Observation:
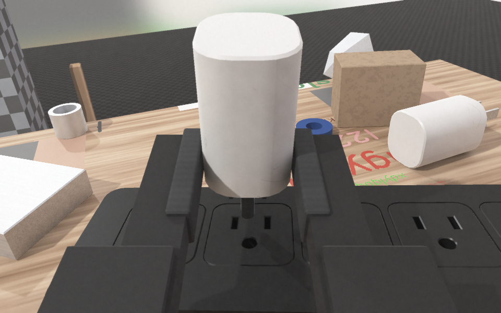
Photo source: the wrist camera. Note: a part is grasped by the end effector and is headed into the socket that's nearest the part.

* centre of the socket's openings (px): (250, 231)
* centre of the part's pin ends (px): (247, 203)
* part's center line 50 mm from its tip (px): (247, 83)
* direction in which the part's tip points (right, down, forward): [0.00, 0.79, 0.62]
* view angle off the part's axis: 45°
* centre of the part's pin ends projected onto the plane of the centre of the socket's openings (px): (248, 222)
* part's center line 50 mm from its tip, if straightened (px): (238, 74)

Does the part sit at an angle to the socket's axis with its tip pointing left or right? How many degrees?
left, 3°

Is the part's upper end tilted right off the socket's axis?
yes

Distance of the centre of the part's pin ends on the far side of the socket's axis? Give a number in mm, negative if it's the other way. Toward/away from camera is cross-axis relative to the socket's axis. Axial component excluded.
5.3

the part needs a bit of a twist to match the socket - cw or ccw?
cw

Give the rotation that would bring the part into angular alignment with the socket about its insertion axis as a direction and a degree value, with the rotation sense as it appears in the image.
clockwise 3 deg

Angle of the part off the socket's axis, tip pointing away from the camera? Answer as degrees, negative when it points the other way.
7

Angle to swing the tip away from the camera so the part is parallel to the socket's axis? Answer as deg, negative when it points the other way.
-7
